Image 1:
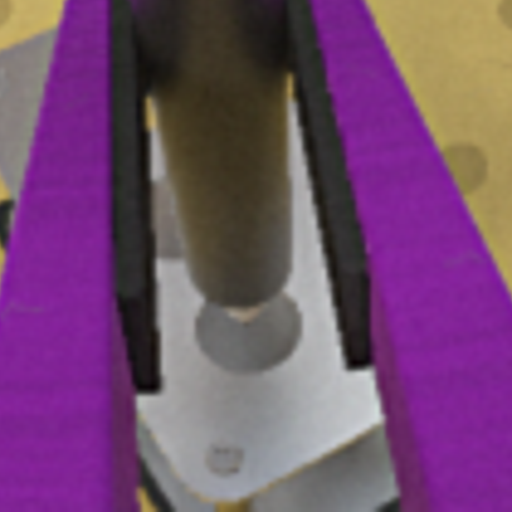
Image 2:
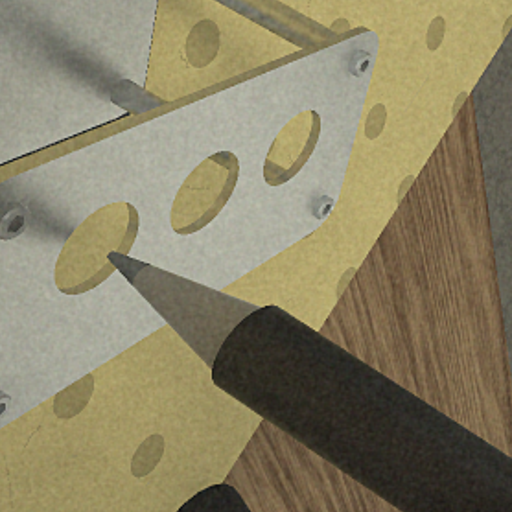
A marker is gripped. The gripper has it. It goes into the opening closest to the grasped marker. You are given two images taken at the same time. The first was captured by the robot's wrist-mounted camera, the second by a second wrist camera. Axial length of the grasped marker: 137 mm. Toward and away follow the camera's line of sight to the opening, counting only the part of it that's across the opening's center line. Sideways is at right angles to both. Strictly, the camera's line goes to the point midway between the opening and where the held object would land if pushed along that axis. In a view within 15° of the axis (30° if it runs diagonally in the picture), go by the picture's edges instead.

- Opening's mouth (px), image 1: [248, 326]
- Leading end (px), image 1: [246, 321]
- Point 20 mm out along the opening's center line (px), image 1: [240, 259]
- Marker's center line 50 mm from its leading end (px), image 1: [228, 163]
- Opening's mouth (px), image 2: [98, 248]
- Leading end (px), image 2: [111, 254]
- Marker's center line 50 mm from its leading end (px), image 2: [431, 467]
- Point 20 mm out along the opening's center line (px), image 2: [229, 326]
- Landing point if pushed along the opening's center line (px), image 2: [97, 247]
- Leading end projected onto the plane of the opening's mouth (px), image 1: [247, 327]

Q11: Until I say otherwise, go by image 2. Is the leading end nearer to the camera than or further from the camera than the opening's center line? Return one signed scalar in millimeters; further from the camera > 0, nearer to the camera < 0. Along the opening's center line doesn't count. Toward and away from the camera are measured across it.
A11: -0.2

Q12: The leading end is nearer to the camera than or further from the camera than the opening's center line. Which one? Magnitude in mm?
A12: Nearer, 0.2 mm

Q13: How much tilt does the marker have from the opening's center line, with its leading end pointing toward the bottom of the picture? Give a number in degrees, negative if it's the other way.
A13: -2

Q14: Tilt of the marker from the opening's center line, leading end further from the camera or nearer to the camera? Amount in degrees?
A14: Further, 5°

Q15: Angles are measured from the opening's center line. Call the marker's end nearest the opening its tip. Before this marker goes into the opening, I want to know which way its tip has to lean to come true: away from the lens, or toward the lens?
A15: Toward the lens

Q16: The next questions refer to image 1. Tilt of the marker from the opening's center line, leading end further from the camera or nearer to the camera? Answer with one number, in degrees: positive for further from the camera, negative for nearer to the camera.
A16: 6

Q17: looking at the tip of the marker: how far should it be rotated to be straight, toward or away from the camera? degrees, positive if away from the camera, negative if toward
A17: -6°

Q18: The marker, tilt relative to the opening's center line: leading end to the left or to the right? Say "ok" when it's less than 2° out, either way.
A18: ok
